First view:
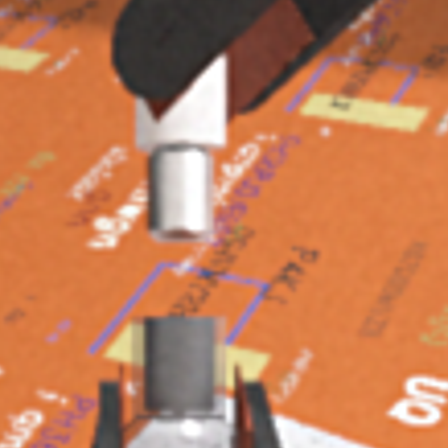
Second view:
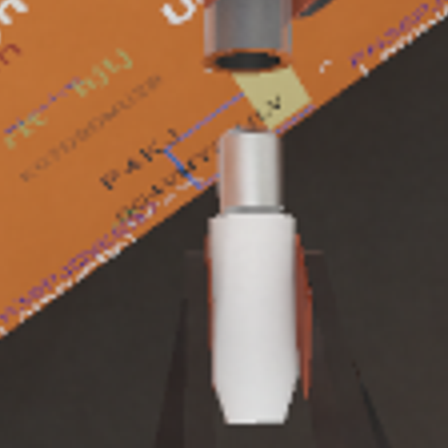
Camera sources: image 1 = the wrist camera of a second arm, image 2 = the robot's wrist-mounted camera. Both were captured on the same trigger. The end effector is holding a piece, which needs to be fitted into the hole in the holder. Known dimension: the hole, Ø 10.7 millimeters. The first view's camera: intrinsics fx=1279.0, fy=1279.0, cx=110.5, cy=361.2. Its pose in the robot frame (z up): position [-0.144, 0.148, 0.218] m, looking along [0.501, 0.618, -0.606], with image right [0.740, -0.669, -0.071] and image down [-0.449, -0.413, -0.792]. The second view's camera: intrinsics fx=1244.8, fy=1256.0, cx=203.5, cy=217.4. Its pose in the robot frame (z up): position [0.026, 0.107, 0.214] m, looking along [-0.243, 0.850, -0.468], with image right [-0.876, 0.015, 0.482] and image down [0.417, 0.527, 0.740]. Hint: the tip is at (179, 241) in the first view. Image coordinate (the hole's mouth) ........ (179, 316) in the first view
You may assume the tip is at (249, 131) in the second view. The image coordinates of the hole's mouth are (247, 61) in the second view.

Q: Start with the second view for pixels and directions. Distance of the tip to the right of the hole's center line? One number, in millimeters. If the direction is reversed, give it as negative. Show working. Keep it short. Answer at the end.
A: Tip at (249, 131), hole at (247, 61)
Gap along the axis ≈ 11.2 mm
Pushed straight in, it lands at (247, 61)
Its miss has a component of 0.0 px to the right
Scale that way ≈ 6.31 px/mm
Offset = 0.0 / 6.31 = 0.0 mm
So: 0.0
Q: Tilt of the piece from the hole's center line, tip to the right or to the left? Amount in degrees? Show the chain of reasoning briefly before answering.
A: Tip at (249, 131)
30 mm back along its center line: (253, 323)
If it were straight, that would be at (253, 323)
The difference has a component of 0.0 px to the left
At about 6.51 px/mm, that's 0.0 / 6.51 = 0.0 mm
Its rear end leans asin(0.0 / 30) = 0° that way
So: 0°
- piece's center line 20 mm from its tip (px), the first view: (179, 106)
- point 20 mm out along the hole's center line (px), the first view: (179, 182)
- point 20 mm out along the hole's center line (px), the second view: (250, 186)
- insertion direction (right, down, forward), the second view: [-0.02, -0.99, 0.15]
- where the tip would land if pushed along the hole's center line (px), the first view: (179, 316)
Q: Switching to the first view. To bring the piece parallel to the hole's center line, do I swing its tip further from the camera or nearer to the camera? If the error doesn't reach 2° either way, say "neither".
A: neither
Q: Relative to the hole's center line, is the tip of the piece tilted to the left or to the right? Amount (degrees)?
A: 0°
